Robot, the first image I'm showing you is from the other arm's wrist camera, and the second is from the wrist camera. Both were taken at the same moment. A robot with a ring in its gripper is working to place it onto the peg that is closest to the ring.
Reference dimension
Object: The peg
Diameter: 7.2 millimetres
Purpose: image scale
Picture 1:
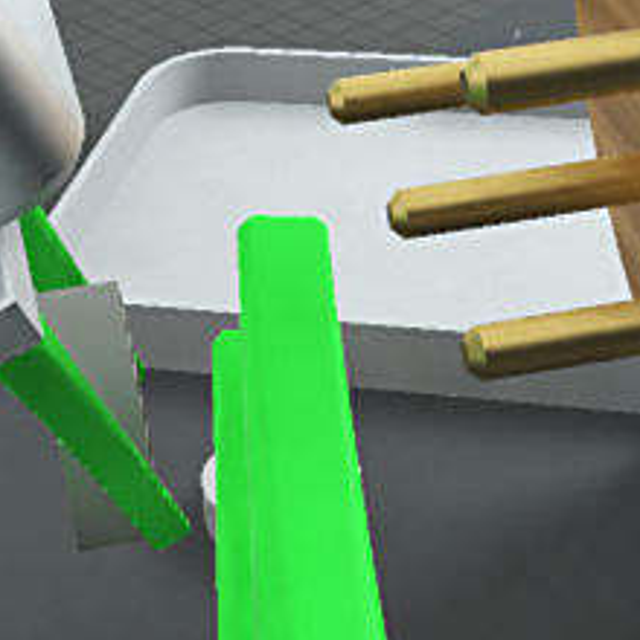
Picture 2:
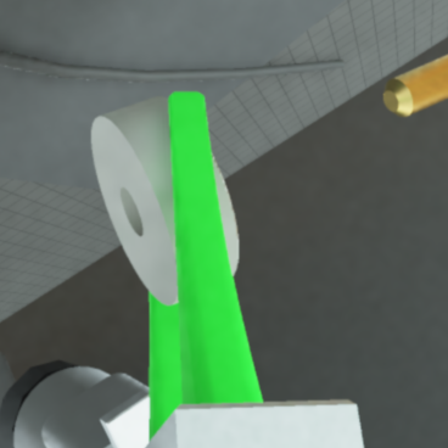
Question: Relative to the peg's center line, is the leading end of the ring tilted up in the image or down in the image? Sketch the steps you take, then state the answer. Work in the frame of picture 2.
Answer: Leading end at [188, 189]
10 mm back along its center line: [133, 211]
If it were straight, that would be at [134, 213]
The difference has a component of 2.4 px up in the image
At about 6.26 px/mm, that's 2.4 / 6.26 = 0.4 mm
Its back end leans asin(0.4 / 10) = 2° that way, so its leading end points down in the image
Answer: down

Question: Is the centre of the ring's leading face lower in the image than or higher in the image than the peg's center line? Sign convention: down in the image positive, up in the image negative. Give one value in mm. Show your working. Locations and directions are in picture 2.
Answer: Leading end at [188, 189], peg at [391, 101]
Gap along the axis ≈ 41.1 mm
Pushed straight on, it lands at [391, 101]
Its miss has a component of 0.2 px down in the image
Scale that way ≈ 5.65 px/mm
Offset = 0.2 / 5.65 = 0.0 mm
Answer: 0.0
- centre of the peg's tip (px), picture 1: [464, 355]
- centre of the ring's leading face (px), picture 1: [139, 408]
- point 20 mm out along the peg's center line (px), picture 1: [307, 381]
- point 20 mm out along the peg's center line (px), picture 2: [296, 142]
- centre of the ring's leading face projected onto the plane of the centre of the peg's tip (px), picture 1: [464, 355]

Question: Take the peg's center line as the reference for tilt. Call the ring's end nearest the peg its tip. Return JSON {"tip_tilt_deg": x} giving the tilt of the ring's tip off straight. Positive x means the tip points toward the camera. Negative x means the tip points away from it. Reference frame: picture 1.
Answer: {"tip_tilt_deg": 2}
